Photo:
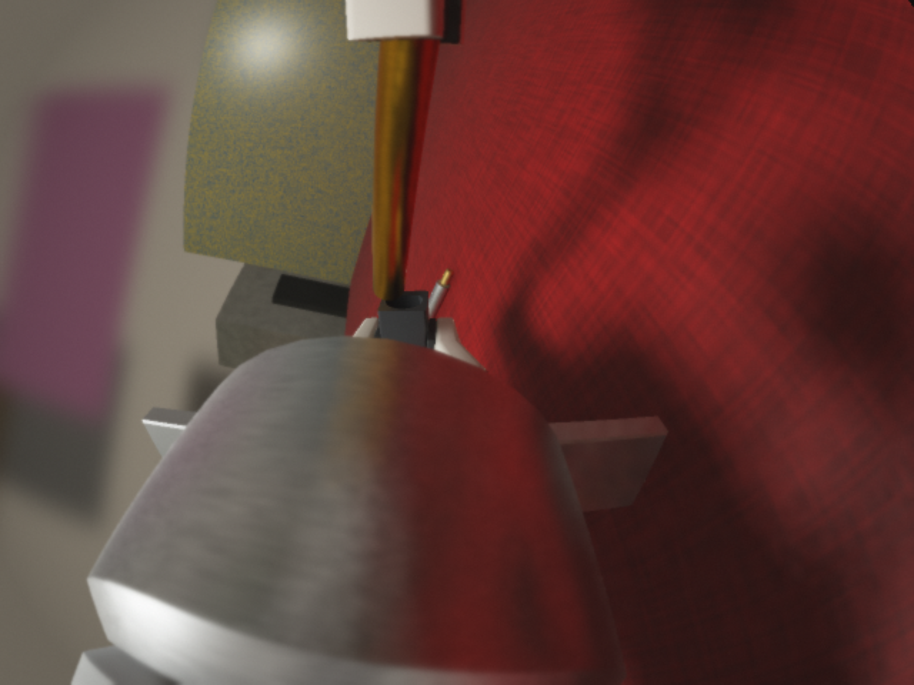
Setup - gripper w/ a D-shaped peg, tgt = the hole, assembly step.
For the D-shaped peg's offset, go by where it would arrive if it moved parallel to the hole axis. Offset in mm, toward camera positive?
-4.5 mm
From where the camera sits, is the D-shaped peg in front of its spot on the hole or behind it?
behind
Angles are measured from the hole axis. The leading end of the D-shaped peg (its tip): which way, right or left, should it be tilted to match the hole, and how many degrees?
Right, 5°
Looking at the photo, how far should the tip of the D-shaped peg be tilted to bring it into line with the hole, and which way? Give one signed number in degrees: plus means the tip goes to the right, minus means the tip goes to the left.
5°
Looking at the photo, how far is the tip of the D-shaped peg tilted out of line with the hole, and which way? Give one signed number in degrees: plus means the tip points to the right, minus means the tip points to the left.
-5°
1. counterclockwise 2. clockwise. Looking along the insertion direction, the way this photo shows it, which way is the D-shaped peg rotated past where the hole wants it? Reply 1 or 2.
2
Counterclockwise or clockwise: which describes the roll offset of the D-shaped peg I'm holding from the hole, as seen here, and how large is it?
Clockwise, 10°.
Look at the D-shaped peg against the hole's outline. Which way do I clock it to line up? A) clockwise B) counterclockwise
B
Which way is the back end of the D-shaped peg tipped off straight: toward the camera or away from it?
The back end is tipped toward the camera.
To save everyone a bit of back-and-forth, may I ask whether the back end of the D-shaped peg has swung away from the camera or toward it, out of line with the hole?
Toward
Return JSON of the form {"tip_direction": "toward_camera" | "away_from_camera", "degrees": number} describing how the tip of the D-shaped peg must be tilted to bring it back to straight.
{"tip_direction": "toward_camera", "degrees": 32}
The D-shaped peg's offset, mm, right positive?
-4.5 mm
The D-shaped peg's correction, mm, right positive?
4.5 mm
